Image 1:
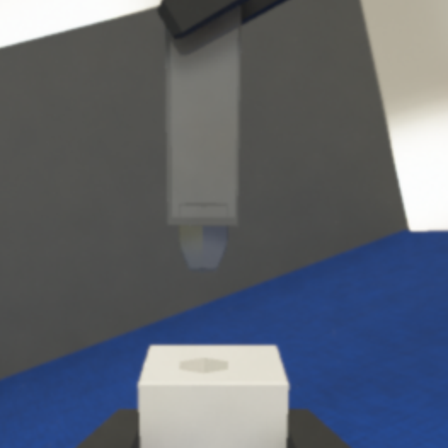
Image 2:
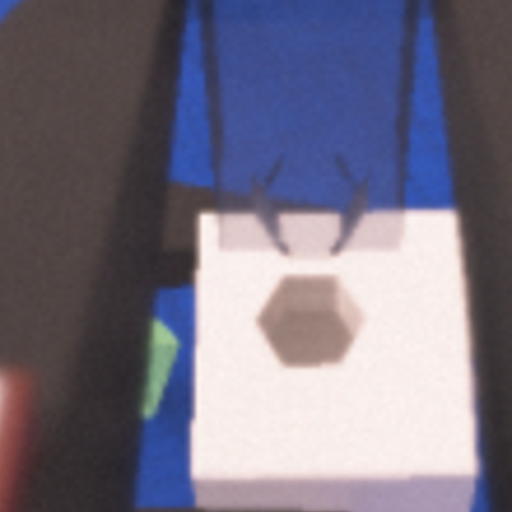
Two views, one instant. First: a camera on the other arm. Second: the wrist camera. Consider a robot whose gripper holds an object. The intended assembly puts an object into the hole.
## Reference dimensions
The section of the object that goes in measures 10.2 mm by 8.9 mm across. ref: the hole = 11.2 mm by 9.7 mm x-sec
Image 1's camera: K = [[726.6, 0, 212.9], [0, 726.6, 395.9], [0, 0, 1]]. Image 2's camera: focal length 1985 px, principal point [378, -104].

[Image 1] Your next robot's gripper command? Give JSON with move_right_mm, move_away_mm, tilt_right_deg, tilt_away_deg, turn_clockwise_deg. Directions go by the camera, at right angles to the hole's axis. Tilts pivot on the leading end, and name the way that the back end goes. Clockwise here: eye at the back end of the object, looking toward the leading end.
{"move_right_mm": 0.1, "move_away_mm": 0.0, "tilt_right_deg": 0, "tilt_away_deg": 0, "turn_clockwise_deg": 0}

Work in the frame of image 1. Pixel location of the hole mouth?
[203, 365]

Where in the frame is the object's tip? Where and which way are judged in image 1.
[203, 269]

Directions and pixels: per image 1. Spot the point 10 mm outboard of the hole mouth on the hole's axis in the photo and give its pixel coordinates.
[203, 315]

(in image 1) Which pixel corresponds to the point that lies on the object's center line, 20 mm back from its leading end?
[203, 159]

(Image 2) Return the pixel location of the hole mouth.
[310, 320]

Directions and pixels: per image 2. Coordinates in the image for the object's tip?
[310, 233]

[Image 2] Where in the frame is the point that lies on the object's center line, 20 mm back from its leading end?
[309, 126]

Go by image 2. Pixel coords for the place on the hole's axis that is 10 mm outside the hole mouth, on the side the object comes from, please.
[310, 276]

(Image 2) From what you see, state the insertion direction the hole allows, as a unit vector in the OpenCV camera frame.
[-0.03, 0.59, 0.81]

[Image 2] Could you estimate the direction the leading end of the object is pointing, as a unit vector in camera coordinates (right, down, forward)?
[-0.03, 0.58, 0.81]

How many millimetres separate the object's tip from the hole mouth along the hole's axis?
19 mm

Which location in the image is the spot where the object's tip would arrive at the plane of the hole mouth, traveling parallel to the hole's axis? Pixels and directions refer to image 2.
[310, 319]

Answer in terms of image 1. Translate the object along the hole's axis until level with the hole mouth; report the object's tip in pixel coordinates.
[203, 365]
